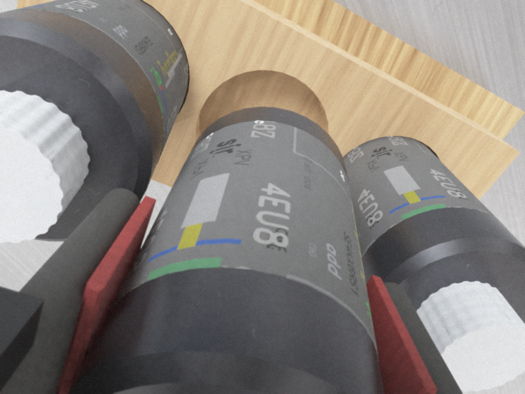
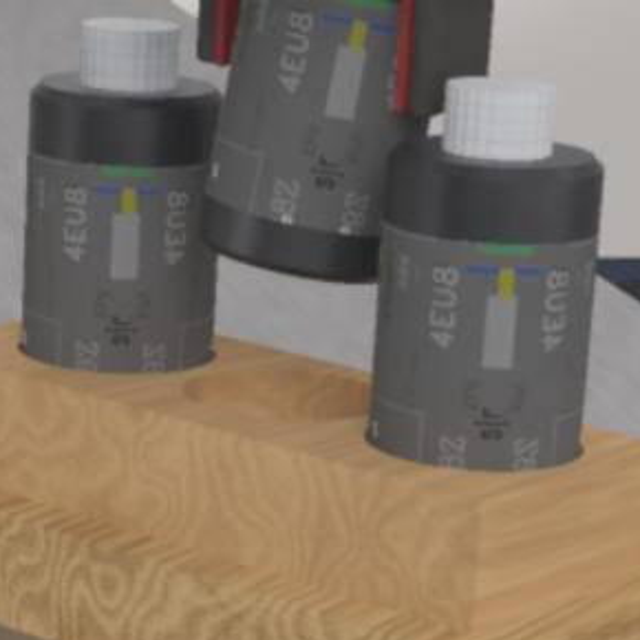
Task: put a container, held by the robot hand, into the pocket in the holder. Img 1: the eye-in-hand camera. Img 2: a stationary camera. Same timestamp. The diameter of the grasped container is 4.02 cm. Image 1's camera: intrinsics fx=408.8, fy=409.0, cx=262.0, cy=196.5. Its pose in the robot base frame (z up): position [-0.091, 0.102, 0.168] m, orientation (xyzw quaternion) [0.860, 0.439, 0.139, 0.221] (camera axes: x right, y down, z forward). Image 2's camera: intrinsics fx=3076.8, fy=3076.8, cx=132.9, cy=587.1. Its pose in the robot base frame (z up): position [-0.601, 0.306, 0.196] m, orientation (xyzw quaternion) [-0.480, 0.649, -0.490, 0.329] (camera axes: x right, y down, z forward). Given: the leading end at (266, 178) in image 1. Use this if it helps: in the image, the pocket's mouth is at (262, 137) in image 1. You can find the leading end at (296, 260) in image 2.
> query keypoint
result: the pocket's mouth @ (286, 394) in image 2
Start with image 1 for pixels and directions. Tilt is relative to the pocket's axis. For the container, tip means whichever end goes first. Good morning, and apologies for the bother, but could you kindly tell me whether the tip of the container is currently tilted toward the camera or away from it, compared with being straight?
Toward
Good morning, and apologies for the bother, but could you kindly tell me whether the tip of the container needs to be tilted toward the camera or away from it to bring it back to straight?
Away
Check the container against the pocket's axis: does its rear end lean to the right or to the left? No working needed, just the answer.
left
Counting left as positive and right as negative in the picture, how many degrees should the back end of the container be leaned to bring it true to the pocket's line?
-7.9°
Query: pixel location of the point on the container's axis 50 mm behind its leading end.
(241, 344)
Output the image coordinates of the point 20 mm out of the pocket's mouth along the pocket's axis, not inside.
(265, 165)
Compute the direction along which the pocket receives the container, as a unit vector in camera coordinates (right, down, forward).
[-0.05, -0.50, 0.86]
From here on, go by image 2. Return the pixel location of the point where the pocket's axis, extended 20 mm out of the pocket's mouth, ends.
(292, 295)
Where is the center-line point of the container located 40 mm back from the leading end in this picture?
(337, 59)
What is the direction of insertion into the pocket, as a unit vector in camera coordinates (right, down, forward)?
[-0.04, 0.95, 0.30]
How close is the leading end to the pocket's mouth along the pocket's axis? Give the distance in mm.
27.0 mm
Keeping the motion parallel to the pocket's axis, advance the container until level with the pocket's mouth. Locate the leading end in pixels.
(288, 393)
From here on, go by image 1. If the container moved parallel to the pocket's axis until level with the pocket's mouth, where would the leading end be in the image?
(261, 138)
